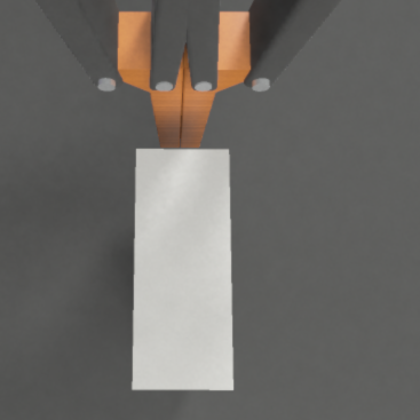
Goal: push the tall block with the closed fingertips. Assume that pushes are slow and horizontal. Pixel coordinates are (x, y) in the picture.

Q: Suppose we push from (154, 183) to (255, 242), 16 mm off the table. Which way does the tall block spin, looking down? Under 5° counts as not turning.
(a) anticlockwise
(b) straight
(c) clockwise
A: c
